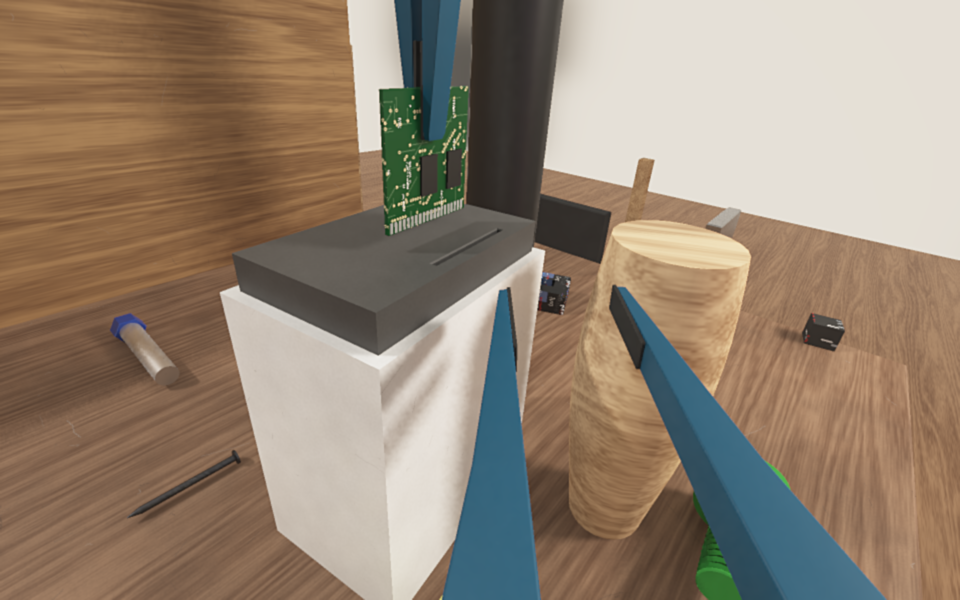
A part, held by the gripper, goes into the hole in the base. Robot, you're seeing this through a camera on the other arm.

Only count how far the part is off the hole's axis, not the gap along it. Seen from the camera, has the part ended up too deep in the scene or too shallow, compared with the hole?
Too deep
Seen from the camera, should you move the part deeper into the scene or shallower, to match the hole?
Shallower
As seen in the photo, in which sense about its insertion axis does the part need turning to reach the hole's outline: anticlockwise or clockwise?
anticlockwise
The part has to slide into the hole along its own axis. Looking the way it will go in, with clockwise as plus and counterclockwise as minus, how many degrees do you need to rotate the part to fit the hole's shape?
-2°
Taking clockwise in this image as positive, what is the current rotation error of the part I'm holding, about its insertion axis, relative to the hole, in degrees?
+2°
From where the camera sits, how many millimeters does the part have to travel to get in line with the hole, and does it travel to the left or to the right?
15.0 mm, to the right
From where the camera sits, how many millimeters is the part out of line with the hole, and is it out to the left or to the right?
15.0 mm, to the left
